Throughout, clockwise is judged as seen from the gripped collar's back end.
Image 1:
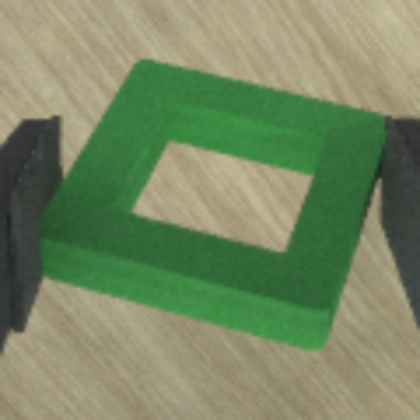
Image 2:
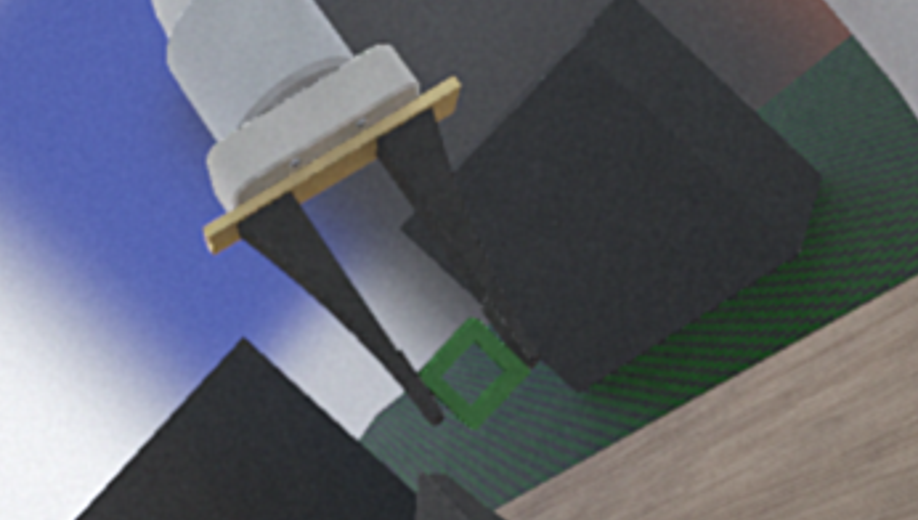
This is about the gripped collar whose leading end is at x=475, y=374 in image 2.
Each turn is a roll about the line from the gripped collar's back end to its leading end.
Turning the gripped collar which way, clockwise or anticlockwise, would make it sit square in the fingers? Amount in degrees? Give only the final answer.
18° anticlockwise
